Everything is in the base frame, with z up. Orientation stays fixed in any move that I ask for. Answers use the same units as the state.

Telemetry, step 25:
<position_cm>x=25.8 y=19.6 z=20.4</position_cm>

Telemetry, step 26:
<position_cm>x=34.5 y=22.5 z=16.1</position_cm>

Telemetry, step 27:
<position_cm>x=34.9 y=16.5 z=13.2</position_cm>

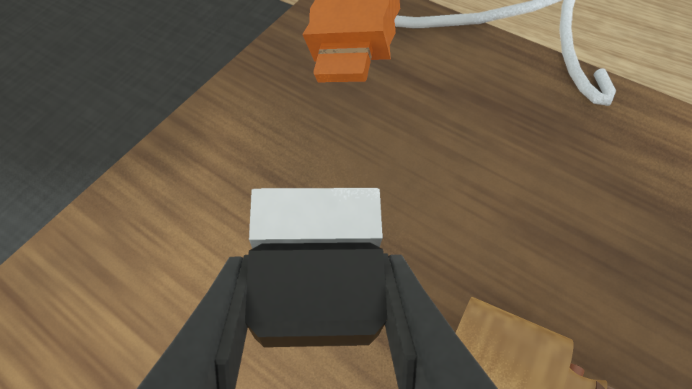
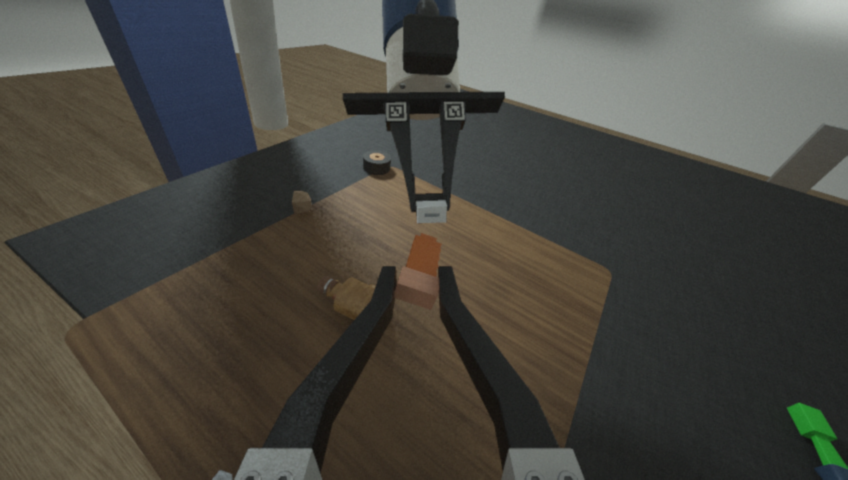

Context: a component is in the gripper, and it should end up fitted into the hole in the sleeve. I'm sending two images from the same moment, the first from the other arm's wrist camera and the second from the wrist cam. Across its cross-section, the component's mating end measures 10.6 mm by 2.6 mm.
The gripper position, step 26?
x=34.5 y=22.5 z=16.1

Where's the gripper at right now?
x=34.9 y=16.5 z=13.2
